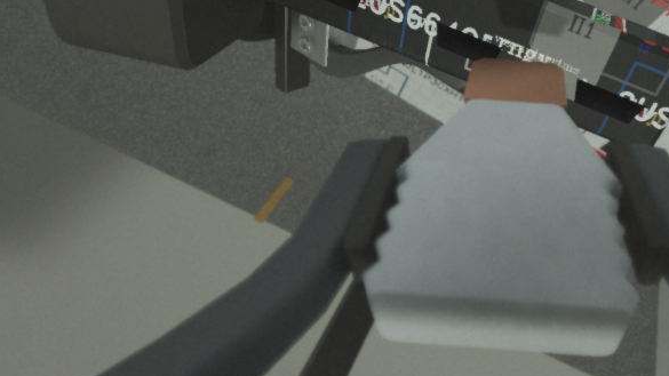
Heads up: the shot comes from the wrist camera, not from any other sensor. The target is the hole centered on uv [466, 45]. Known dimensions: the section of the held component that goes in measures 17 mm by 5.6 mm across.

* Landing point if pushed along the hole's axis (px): [532, 49]
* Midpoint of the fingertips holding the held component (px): [508, 154]
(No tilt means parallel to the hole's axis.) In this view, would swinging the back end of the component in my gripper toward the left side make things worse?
No
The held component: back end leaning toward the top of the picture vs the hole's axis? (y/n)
No
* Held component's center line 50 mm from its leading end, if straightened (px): [392, 248]
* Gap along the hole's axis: 15.4 mm
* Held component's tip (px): [517, 70]
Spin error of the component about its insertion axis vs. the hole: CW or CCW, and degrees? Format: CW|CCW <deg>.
CCW 14
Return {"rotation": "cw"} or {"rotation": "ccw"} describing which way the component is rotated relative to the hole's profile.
{"rotation": "ccw"}
